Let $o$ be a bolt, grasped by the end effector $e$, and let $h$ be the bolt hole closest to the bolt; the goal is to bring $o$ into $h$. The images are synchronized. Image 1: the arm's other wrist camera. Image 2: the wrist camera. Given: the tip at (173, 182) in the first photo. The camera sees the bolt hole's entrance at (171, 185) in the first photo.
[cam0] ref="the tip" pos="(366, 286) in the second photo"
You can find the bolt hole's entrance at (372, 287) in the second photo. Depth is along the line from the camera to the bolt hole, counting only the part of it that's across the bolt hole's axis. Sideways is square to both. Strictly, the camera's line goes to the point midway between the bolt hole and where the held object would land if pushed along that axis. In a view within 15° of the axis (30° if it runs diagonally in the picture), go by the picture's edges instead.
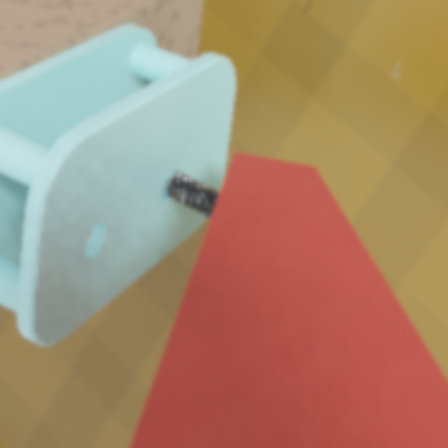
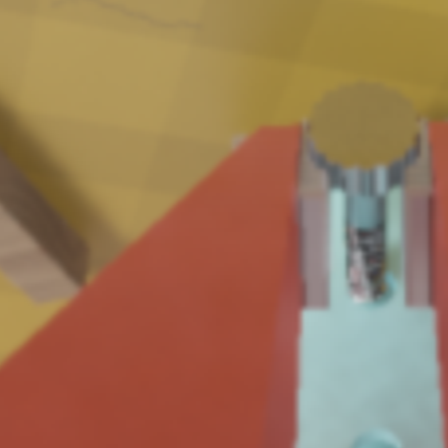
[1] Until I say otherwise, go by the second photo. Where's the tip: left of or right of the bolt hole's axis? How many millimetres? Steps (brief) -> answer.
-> Tip at (366, 286), bolt hole at (372, 287)
Gap along the axis ≈ 0.3 mm
Pushed straight in, it lands at (367, 288)
Its miss has a component of 5.5 px left
Scale that way ≈ 10.31 px/mm
Offset = 5.5 / 10.31 = 0.5 mm
Final answer: Left, 0.5 mm
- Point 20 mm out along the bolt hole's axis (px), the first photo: (292, 237)
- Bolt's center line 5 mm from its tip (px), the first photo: (201, 198)
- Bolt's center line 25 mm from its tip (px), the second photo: (363, 128)
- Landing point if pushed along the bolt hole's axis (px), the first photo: (171, 182)
